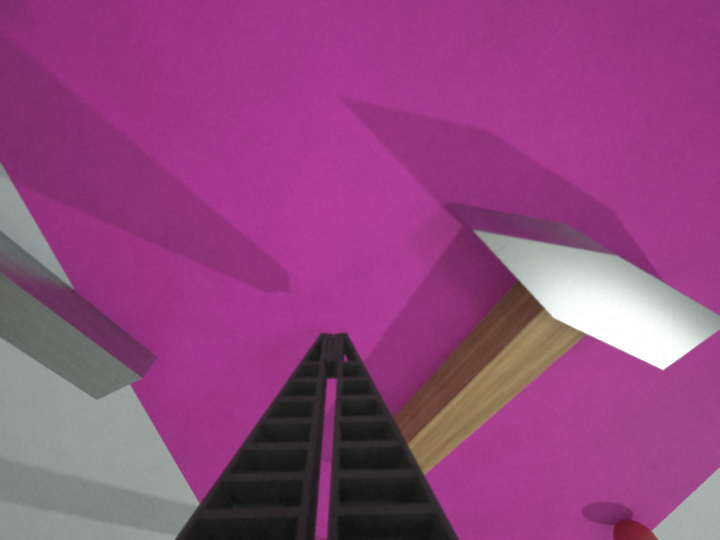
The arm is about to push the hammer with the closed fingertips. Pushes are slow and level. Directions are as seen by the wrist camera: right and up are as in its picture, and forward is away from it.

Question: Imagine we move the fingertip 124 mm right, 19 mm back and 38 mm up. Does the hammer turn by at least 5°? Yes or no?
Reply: Yes

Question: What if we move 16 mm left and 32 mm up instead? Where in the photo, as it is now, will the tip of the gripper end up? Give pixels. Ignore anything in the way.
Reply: [298, 272]

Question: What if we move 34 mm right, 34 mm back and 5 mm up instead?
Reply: [424, 351]
